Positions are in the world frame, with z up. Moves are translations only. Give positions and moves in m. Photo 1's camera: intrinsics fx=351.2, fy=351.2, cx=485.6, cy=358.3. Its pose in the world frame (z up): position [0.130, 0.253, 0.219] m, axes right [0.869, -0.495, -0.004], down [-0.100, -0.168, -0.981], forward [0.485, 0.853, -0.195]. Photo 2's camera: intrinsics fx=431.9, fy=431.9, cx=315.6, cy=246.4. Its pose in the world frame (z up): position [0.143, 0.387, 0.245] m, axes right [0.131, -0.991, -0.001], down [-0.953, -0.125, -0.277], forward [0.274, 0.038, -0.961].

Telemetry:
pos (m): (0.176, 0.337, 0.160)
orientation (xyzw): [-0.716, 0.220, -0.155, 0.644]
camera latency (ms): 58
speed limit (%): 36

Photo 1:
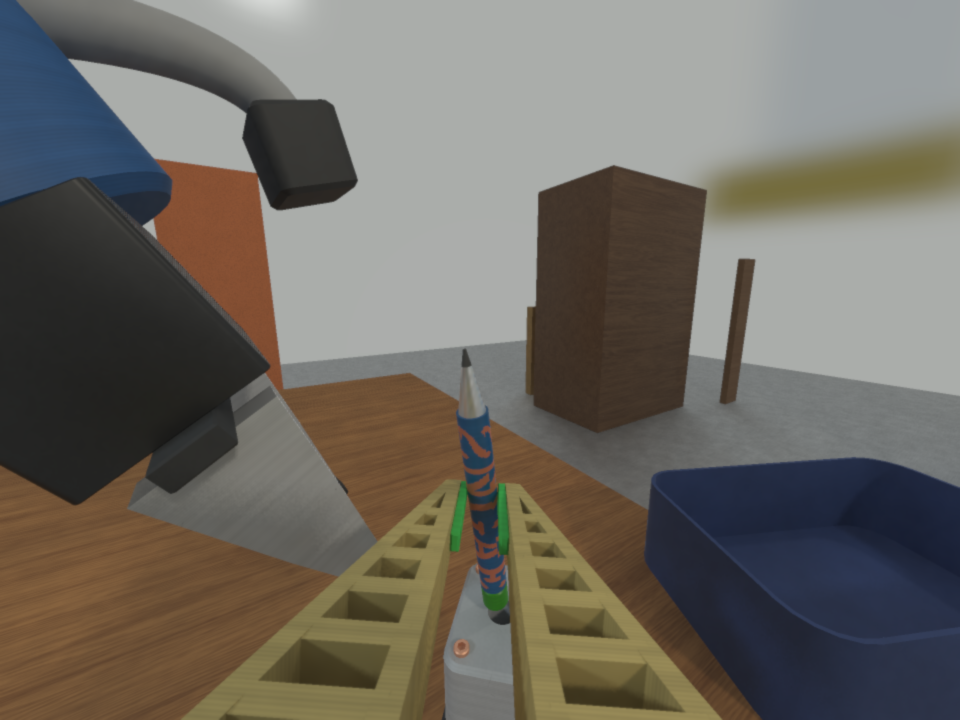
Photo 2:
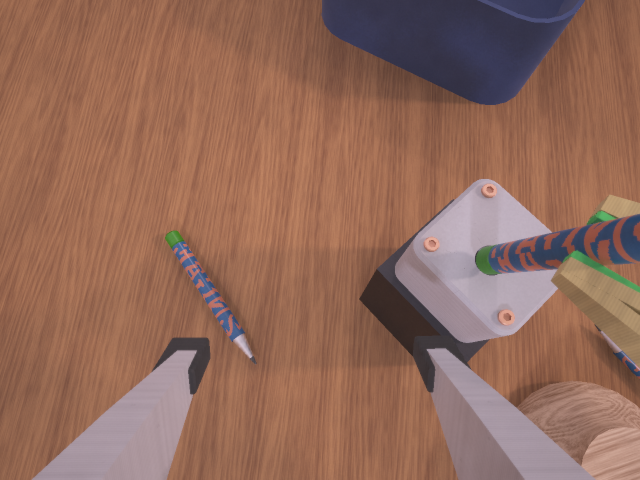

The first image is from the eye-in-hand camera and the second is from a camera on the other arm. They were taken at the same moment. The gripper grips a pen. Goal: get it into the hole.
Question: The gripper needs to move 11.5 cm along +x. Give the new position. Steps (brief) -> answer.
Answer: Now at (0.176, 0.337, 0.160)
Move by (0.115, 0.000, 0.000)
x: 0.176 + 0.115 = 0.291
y: 0.337 + 0.000 = 0.337
z: 0.160 + 0.000 = 0.160
=> (0.291, 0.337, 0.160)
